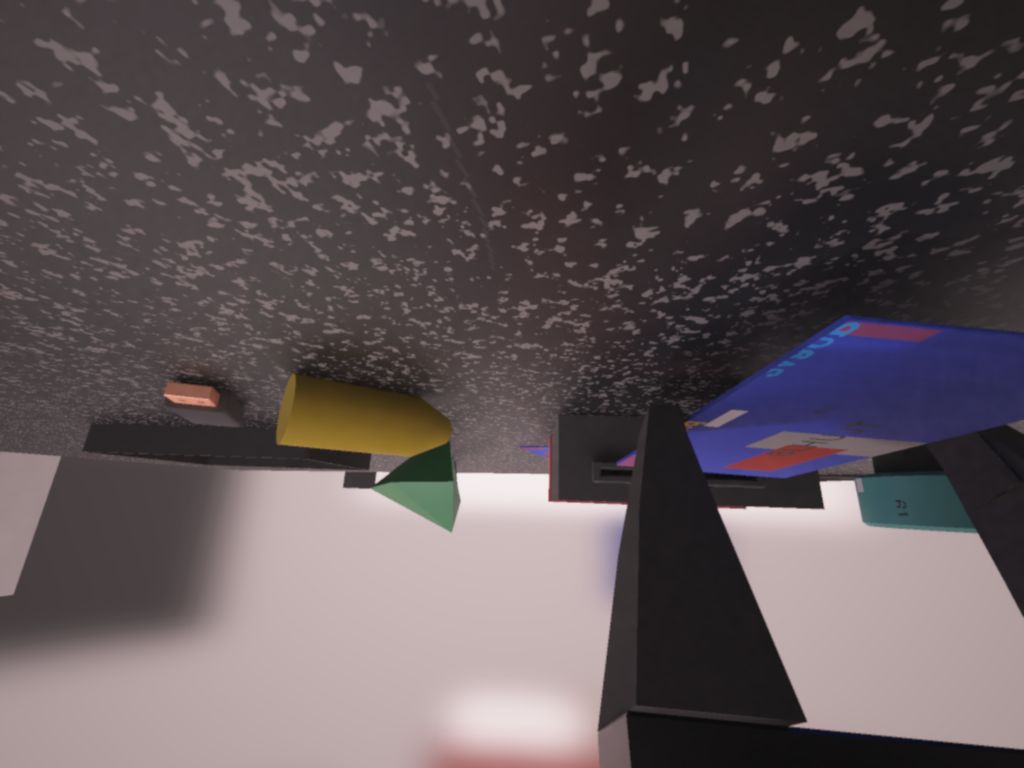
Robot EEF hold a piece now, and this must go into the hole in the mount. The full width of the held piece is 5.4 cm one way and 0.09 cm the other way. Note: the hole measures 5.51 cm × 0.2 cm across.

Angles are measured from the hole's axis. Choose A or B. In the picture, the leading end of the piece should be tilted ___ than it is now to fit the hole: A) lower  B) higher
B

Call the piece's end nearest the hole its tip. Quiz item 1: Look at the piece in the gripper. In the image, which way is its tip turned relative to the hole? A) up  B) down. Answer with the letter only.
B

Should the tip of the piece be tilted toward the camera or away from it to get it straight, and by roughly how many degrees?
Away from the camera, 9°

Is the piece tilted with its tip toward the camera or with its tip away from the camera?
It's tilted 9° with its tip toward the camera.

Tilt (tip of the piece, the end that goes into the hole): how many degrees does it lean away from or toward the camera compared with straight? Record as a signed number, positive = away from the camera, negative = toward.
-9°
